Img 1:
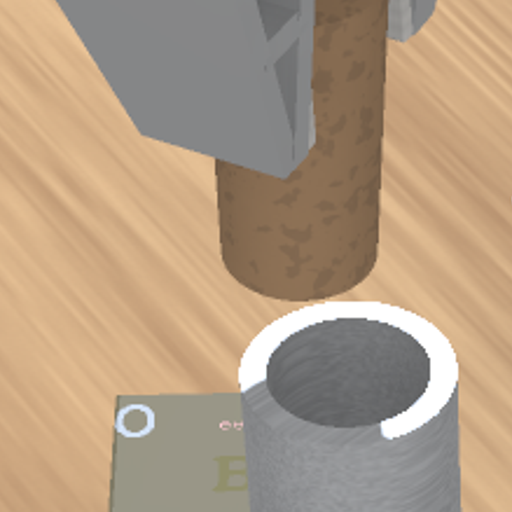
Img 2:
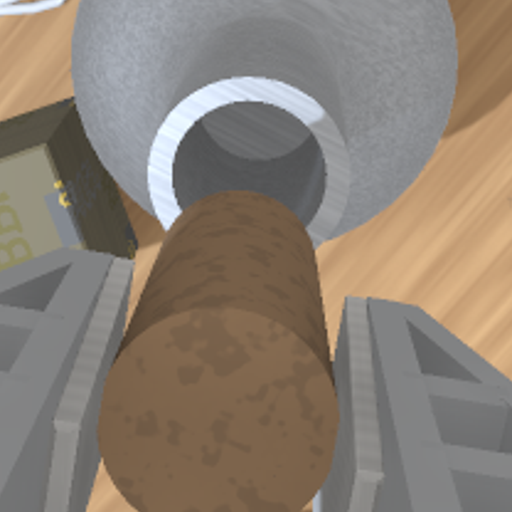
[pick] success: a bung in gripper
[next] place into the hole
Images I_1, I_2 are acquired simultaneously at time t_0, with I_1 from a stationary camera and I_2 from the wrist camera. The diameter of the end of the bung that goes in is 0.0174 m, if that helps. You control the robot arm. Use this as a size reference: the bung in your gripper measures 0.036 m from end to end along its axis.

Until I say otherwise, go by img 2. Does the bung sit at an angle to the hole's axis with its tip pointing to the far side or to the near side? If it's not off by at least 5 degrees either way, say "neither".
neither

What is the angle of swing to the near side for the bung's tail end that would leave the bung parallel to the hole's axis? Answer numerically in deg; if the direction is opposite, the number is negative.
-3

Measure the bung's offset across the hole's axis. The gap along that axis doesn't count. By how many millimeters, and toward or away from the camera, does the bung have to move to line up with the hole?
5.0 mm toward the camera.
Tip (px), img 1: (299, 249)
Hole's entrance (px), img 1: (348, 371)
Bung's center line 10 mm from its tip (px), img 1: (298, 175)
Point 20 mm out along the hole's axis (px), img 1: (340, 227)
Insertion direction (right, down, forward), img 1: [-0.03, 0.70, 0.71]
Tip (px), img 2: (237, 267)
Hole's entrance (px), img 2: (249, 176)
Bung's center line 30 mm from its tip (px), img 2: (222, 389)
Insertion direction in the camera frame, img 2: [0.00, -0.16, 0.99]
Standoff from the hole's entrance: 0.0153 m
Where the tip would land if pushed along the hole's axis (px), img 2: (244, 218)
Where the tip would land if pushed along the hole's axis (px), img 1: (306, 358)
